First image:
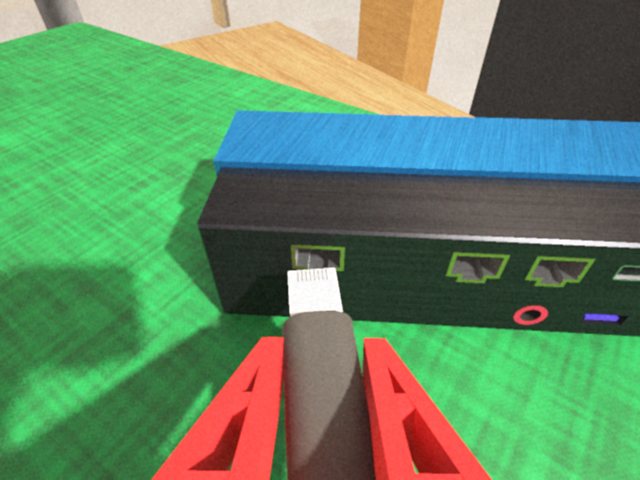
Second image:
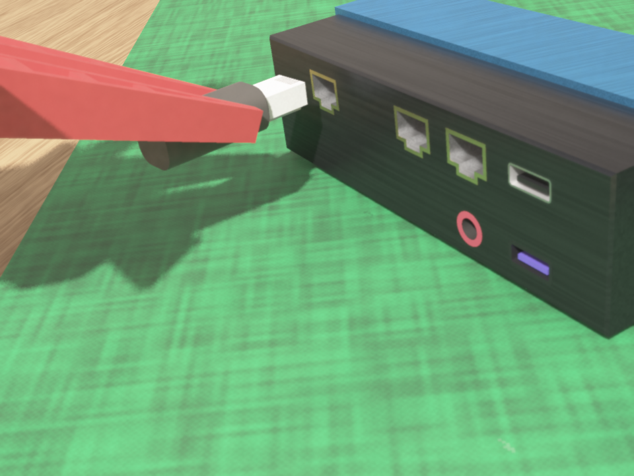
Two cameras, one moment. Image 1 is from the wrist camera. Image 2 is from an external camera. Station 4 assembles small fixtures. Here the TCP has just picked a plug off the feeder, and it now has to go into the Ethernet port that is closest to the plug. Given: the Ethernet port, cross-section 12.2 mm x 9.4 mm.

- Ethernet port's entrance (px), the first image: (317, 258)
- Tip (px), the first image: (311, 277)
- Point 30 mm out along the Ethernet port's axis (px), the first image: (308, 357)
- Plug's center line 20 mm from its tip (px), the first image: (319, 346)
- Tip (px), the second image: (293, 89)
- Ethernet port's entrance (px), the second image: (324, 89)
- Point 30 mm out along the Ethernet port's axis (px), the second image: (234, 120)
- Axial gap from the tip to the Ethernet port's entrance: 9.6 mm
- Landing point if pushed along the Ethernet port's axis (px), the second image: (321, 79)
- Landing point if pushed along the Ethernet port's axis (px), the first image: (314, 250)
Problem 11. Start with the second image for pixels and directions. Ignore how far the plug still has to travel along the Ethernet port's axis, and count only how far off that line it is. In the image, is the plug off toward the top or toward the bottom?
Top
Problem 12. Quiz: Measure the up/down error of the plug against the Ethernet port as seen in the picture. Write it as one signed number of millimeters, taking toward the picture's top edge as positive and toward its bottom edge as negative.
+3.0 mm
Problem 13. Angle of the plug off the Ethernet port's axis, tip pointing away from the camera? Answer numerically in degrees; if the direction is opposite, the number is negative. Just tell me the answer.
+9
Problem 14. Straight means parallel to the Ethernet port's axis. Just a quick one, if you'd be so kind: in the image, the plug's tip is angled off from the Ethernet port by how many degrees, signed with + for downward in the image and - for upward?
-2°
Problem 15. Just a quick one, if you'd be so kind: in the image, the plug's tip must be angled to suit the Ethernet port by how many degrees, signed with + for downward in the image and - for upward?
+2°
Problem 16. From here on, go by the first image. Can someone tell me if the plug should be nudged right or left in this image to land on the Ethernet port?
It should be nudged right.
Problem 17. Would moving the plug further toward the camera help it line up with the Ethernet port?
No
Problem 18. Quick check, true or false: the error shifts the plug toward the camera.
True
